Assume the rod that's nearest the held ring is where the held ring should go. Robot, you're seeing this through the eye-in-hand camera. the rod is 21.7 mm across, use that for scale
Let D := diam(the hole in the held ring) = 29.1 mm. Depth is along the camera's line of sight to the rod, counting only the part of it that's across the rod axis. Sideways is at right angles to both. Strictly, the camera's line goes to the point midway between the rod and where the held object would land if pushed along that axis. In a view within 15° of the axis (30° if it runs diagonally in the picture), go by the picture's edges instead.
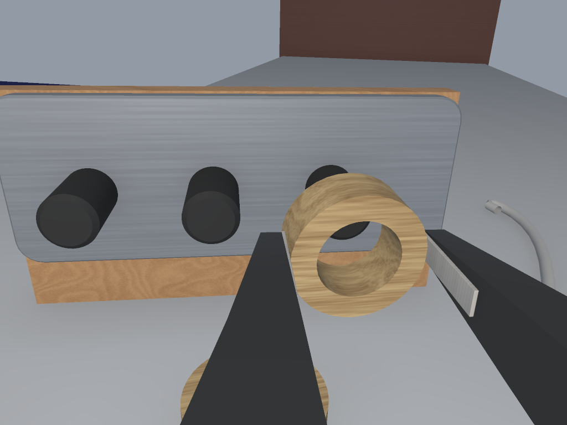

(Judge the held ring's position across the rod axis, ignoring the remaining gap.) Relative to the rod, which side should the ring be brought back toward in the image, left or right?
Right

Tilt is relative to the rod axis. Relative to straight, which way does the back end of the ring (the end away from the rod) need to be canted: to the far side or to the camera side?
Camera side

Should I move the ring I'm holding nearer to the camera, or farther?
I should move it nearer.

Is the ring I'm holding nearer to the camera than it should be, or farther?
It's farther than it should be.

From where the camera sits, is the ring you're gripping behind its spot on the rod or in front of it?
Behind
